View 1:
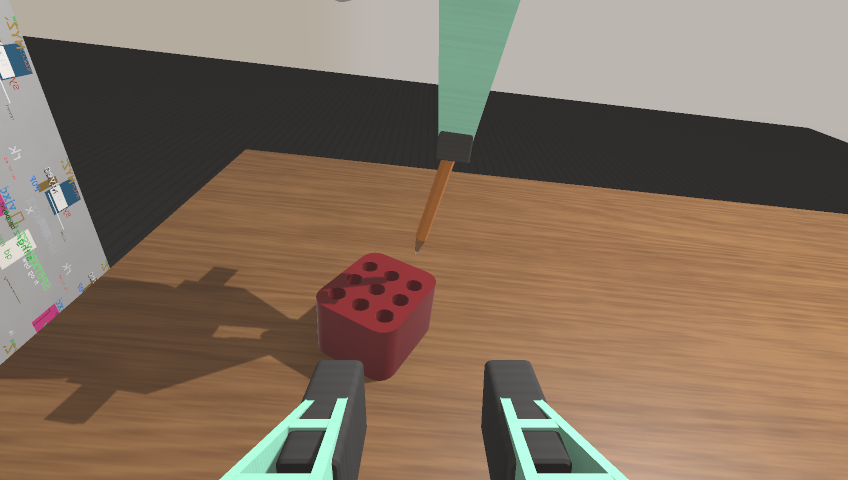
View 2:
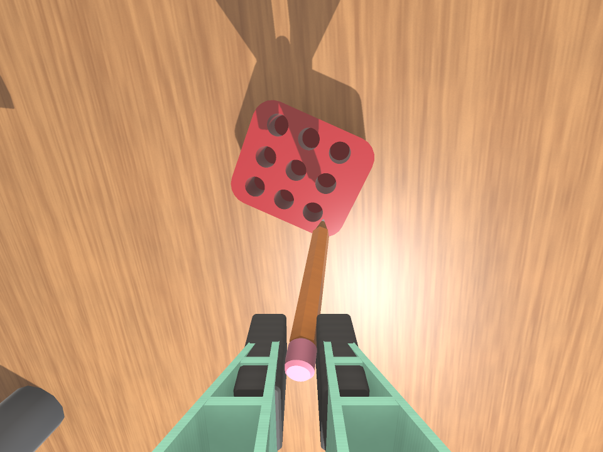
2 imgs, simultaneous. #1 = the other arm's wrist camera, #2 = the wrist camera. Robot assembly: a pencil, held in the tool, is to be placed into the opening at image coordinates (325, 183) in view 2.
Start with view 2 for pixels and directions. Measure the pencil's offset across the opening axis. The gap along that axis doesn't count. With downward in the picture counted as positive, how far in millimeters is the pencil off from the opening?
+15.7 mm

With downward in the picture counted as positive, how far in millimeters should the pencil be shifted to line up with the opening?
-15.7 mm

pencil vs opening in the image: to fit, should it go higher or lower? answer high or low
high

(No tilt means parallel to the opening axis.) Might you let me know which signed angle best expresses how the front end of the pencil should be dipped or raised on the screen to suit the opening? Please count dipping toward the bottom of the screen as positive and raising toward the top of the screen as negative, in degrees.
+10°

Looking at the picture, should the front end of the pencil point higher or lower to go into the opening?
lower

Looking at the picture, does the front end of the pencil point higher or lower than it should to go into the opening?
higher
